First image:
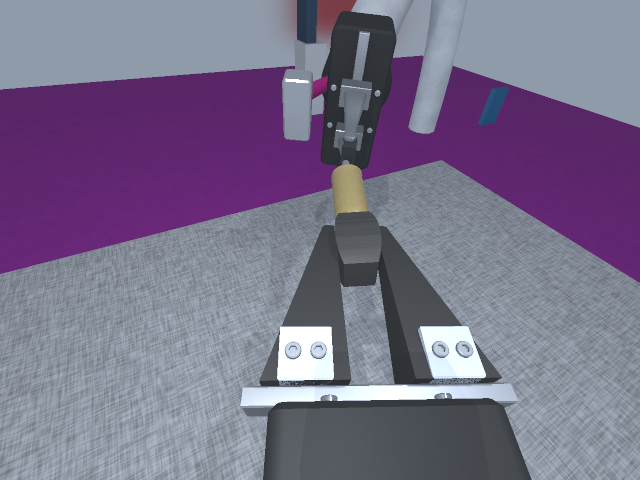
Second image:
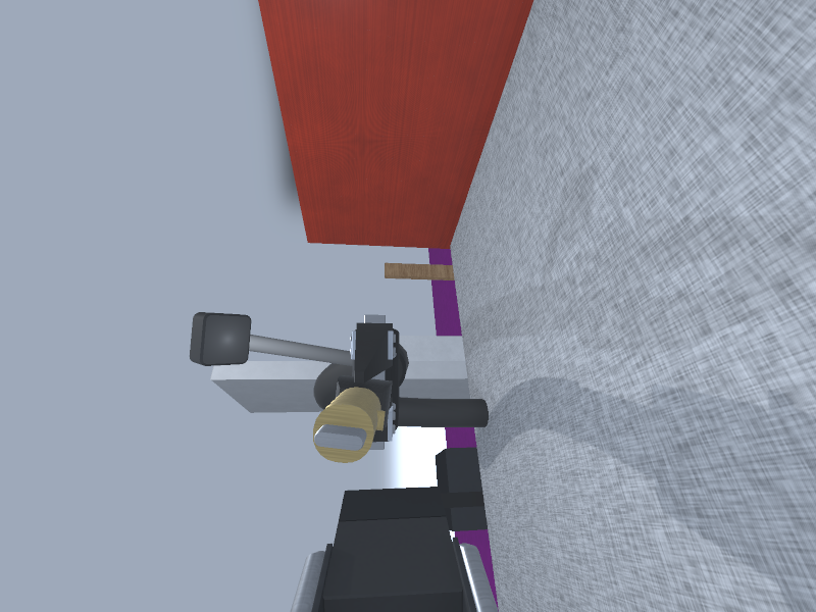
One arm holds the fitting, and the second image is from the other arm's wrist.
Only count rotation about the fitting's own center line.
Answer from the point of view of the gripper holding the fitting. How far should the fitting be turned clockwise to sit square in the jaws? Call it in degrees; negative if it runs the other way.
7

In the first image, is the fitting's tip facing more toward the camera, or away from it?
away

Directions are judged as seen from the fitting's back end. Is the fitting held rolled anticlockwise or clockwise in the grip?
anticlockwise

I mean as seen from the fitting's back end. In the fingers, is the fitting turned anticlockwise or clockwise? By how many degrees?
anticlockwise, 7°

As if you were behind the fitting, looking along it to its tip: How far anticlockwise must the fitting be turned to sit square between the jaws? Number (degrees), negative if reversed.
-7
